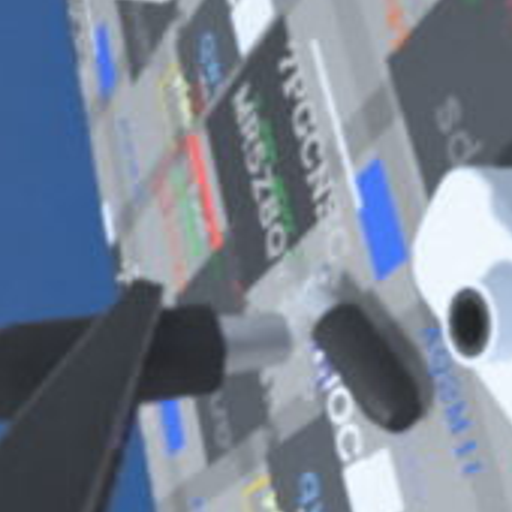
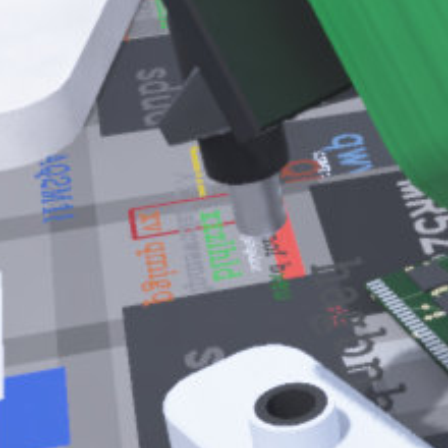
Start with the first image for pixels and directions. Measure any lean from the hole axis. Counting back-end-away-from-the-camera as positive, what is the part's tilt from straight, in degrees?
3.0 degrees

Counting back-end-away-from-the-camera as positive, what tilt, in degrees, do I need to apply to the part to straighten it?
-3.0 degrees

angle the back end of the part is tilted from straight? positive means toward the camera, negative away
-3.0°

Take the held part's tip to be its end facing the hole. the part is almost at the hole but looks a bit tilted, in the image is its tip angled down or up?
its tip is angled up.

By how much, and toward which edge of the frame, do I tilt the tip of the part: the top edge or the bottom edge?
3.2° toward the bottom edge

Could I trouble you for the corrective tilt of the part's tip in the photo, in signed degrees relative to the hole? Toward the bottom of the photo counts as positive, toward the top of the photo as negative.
+3.2°
